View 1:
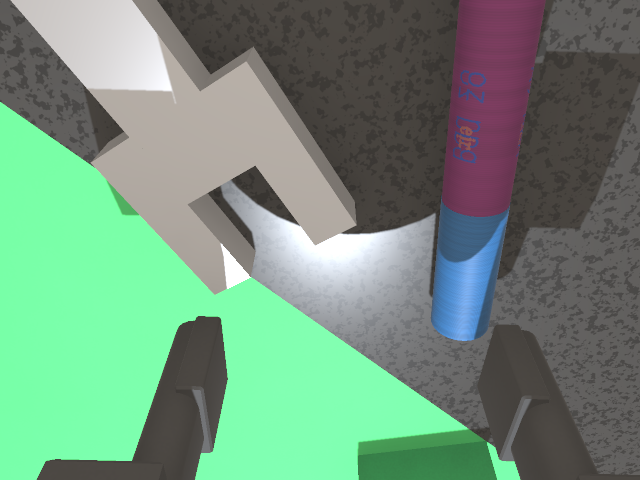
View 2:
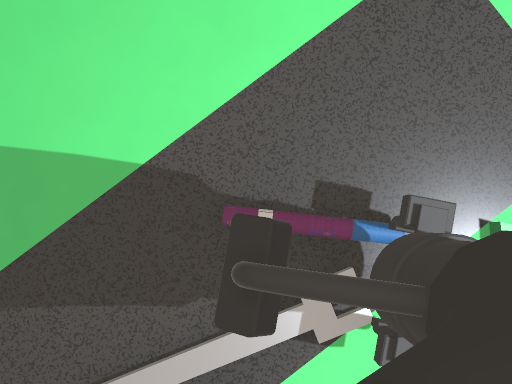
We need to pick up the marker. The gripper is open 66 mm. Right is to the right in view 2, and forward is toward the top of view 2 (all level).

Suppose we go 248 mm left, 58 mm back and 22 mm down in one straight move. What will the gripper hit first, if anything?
The wrench
